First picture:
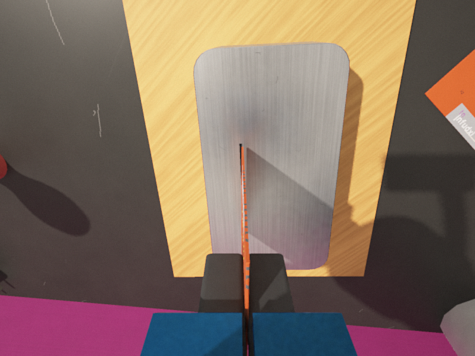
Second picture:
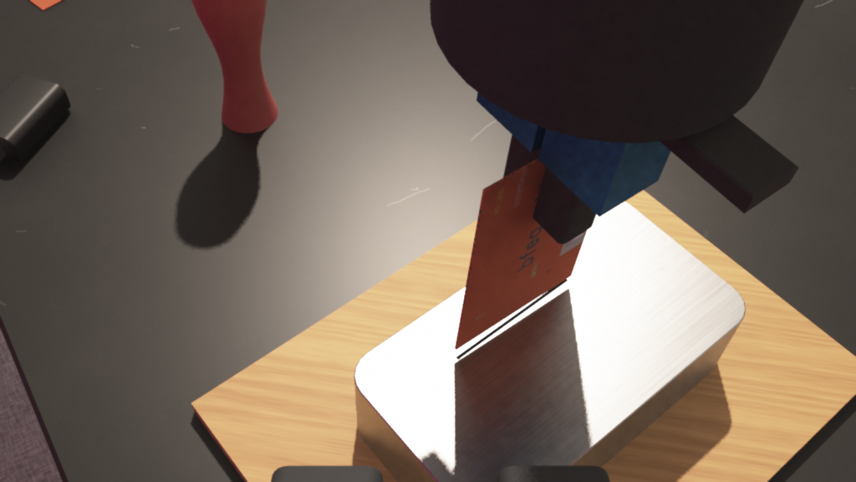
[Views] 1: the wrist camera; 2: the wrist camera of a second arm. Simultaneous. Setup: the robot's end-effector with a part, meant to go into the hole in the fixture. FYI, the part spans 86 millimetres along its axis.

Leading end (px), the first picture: (242, 192)
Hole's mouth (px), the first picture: (242, 189)
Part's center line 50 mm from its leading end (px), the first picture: (243, 252)
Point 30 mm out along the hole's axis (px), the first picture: (240, 218)
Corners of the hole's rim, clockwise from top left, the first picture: (239, 145), (241, 145), (245, 227), (243, 227)
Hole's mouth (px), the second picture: (513, 317)
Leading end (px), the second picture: (514, 311)
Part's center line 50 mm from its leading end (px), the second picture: (538, 226)
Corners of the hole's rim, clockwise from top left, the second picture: (457, 355), (563, 279), (566, 281), (460, 358)
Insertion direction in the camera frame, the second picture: [-0.03, 0.61, 0.79]
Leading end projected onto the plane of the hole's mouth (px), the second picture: (513, 317)
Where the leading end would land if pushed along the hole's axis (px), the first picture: (242, 189)

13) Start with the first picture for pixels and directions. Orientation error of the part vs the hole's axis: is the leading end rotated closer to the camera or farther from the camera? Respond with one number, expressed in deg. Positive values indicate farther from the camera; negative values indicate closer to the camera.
+0.2

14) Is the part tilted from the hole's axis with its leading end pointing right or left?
Left

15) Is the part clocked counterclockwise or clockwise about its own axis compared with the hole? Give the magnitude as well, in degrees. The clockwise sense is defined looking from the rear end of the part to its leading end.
Clockwise, 2.6°
